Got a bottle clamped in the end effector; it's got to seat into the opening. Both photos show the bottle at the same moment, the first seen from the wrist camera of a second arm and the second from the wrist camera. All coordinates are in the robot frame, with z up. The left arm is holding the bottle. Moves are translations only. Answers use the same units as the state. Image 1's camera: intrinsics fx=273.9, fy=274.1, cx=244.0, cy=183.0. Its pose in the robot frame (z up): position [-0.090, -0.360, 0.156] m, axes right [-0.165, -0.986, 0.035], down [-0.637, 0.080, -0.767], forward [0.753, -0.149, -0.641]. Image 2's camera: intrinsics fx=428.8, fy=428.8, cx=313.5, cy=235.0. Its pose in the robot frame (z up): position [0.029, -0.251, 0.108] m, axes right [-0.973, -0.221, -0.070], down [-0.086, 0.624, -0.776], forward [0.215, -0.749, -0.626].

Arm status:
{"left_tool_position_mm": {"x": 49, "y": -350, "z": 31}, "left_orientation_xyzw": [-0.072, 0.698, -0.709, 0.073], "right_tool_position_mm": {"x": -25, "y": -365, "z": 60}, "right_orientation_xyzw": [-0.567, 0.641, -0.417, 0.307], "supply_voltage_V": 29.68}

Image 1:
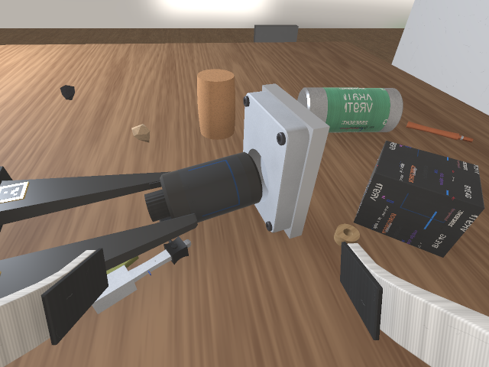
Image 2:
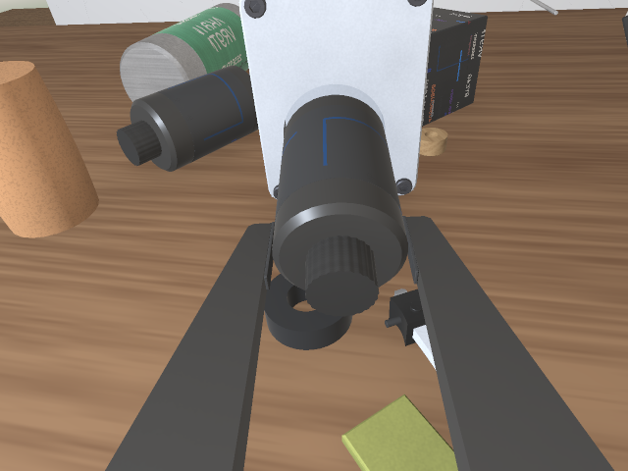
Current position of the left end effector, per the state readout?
{"x": 49, "y": -350, "z": 31}

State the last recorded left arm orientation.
[-0.072, 0.698, -0.709, 0.073]
